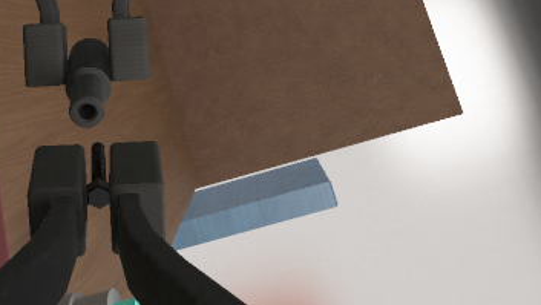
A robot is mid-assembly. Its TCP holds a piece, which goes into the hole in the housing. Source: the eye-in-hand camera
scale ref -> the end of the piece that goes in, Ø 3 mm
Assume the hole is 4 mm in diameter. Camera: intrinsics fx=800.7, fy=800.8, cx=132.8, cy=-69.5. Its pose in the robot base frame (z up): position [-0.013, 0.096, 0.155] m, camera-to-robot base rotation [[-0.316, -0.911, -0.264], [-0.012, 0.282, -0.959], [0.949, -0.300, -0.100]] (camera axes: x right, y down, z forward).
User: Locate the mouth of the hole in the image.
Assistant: (86, 112)
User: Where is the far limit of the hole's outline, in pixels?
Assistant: (86, 120)
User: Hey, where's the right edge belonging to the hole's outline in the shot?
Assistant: (95, 113)
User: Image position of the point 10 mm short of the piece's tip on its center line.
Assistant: (98, 173)
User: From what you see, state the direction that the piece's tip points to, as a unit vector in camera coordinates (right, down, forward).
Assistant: [-0.05, -0.27, 0.96]
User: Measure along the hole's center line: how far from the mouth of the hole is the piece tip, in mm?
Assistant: 10.3 mm
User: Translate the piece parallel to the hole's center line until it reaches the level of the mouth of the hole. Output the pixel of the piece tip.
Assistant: (98, 123)
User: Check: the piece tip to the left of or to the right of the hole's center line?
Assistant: Right
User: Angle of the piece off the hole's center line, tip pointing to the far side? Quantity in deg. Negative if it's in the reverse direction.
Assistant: 0
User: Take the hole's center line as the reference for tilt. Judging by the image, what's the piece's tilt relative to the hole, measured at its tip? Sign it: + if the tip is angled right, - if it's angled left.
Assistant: -2°
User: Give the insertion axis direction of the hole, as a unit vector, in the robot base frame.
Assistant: [0.00, -1.00, -0.04]
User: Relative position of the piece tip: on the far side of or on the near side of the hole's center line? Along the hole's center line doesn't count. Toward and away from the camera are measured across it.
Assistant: Far side
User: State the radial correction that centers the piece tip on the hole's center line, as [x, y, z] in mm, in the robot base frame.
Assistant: [3.5, 0.1, -1.7]
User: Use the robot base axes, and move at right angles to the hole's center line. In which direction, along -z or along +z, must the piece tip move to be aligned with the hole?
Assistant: -z
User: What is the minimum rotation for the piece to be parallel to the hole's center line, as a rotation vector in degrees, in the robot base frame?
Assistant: [-2, 0, 0]
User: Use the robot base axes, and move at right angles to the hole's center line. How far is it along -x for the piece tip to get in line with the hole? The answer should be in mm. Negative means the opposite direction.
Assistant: -3.5
